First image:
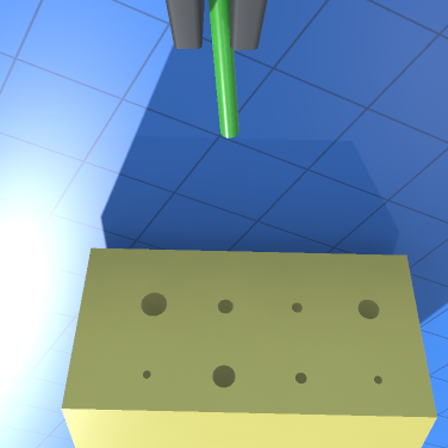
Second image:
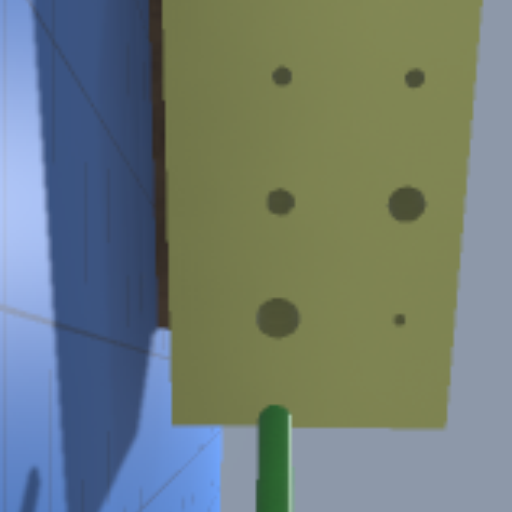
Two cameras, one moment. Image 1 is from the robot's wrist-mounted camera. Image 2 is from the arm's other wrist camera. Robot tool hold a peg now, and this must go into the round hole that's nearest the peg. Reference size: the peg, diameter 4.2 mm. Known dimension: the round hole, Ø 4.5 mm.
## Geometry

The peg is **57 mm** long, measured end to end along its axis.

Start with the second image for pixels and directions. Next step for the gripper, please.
Tilt the peg's rear end 3.9° nearer to the camera, pivoting on its tip. Move the peg 0.8 mm to the right. Then guide it straight in.
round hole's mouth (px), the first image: [225, 305]
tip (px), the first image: [229, 131]
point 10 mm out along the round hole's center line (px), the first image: [225, 287]
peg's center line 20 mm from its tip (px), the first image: [224, 63]
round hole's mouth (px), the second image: [280, 202]
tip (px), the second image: [275, 419]
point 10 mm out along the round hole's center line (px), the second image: [280, 225]
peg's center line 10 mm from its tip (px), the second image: [274, 465]
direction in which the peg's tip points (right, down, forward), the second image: [0.01, -0.58, 0.81]
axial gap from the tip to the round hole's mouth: 74.4 mm
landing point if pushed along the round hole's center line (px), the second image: [274, 202]
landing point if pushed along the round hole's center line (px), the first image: [225, 303]
